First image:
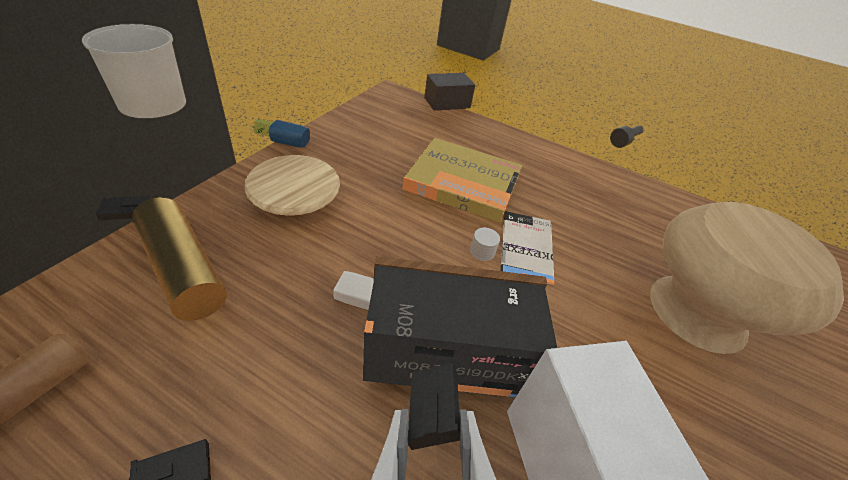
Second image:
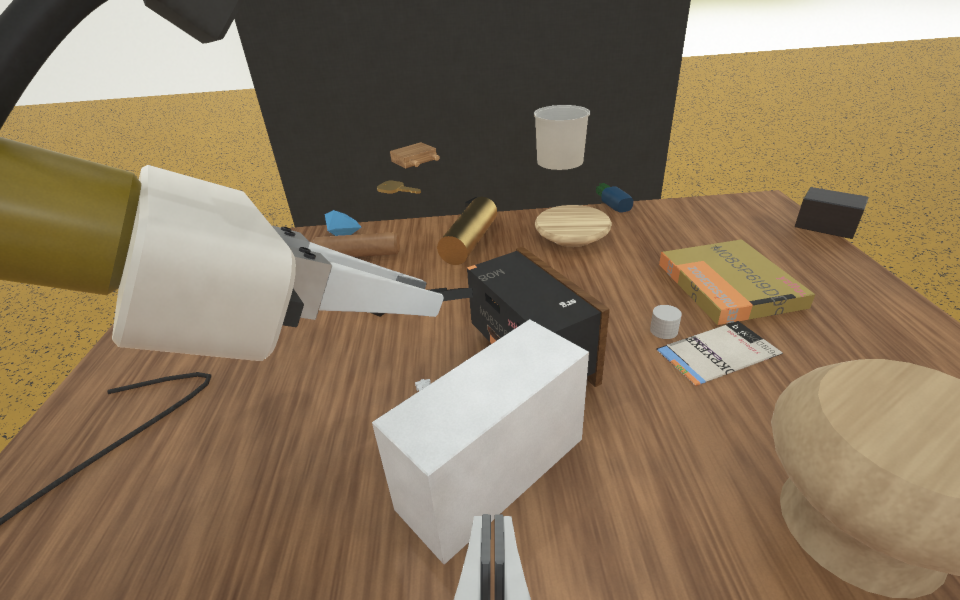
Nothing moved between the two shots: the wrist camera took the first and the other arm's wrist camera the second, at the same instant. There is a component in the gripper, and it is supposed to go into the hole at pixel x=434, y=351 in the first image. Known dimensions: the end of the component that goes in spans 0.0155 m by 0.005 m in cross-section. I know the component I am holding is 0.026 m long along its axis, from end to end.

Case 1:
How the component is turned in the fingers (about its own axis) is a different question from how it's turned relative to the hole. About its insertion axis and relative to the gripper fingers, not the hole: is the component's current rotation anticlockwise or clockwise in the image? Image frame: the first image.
anticlockwise

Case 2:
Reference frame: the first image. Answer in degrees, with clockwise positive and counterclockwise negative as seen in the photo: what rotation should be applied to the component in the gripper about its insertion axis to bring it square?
+20°

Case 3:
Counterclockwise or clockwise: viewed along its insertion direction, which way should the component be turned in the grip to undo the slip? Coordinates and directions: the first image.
It should be turned clockwise in the grip.

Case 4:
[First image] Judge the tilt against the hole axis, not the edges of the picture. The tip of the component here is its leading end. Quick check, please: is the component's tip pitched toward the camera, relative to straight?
No

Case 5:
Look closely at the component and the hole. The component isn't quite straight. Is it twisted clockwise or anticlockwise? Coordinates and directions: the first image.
anticlockwise

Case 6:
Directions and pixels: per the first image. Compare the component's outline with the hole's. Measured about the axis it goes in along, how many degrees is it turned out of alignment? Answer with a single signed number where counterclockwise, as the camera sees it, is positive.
+28 degrees

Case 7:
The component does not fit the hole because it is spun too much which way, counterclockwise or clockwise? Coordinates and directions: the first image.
counterclockwise

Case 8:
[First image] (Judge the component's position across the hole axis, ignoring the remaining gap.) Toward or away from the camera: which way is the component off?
Toward the camera

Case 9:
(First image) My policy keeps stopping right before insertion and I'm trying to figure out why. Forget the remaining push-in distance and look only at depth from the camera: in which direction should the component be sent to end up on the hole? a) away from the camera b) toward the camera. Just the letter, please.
a
